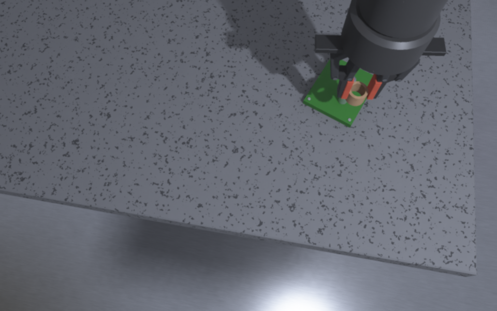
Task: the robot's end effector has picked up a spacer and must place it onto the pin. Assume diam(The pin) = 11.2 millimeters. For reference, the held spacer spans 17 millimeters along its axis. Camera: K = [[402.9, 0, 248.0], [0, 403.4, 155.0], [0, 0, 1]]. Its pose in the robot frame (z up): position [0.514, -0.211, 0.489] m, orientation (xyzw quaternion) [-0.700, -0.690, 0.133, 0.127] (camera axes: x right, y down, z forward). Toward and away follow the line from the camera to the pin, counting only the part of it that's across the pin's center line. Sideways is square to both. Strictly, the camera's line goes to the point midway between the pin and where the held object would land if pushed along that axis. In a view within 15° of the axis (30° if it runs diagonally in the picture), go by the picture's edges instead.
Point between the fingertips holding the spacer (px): (356, 93)
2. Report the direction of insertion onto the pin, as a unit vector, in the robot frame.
[0.00, 0.00, -1.00]
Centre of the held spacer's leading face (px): (354, 97)
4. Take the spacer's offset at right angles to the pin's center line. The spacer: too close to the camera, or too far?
Too close
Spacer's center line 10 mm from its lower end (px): (356, 93)
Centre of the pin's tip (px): (351, 78)
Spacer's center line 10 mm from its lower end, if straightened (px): (356, 93)
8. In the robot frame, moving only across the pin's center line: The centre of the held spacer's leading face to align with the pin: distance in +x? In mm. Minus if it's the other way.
-31.1
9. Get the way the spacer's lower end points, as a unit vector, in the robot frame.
[-0.01, -0.01, -1.00]
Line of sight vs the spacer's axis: 32 degrees
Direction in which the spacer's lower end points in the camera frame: [0.00, 0.35, 0.94]
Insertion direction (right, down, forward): [0.01, 0.36, 0.93]
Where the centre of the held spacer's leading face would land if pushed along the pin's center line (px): (352, 101)
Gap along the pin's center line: 8.6 mm
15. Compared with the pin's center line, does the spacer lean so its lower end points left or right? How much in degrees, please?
1 degree left
